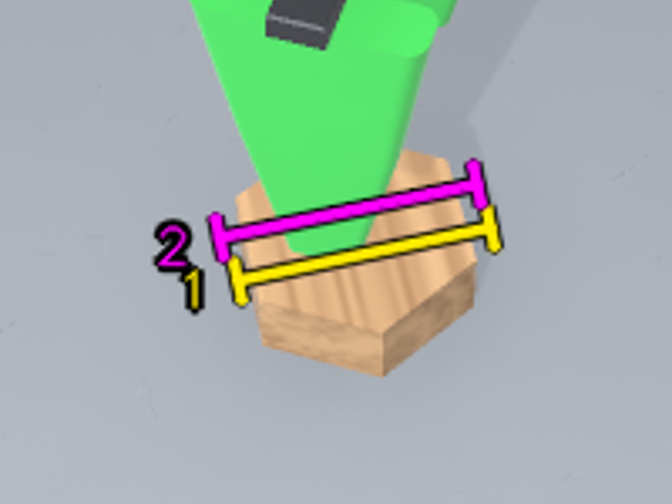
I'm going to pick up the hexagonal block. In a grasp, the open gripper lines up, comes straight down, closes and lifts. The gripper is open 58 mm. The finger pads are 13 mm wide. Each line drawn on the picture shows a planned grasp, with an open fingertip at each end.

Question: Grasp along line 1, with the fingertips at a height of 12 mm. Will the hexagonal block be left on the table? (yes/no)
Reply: no
